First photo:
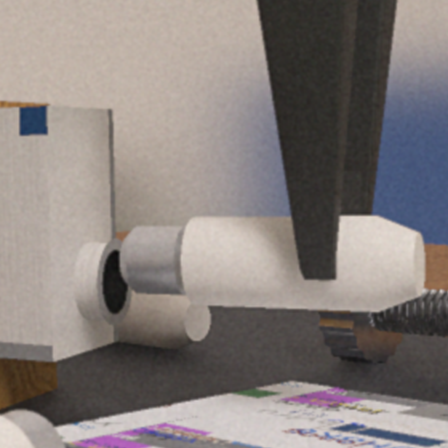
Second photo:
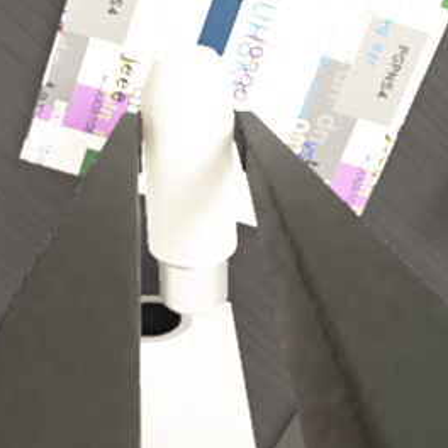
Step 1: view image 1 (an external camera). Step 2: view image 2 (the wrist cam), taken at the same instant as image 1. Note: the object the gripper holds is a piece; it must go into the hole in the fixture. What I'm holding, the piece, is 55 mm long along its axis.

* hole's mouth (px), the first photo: x=115, y=282
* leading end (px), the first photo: x=128, y=259
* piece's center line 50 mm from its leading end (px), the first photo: x=391, y=264
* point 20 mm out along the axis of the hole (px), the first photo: x=206, y=285
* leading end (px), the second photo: x=194, y=303
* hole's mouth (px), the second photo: x=149, y=318
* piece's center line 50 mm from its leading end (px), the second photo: x=185, y=77
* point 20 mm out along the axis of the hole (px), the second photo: x=146, y=237
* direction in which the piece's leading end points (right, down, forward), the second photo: [0.05, 0.94, 0.35]
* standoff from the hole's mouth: 7 mm
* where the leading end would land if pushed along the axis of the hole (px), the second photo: x=194, y=332
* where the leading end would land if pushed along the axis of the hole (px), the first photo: x=96, y=258
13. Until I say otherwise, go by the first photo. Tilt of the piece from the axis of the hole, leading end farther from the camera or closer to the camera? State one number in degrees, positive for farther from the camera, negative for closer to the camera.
-1
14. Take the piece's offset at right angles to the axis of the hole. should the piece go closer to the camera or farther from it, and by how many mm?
farther from the camera, 10 mm
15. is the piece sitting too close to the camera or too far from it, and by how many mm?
too close to the camera, 10 mm
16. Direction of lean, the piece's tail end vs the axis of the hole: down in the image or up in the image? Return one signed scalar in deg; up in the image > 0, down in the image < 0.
+1
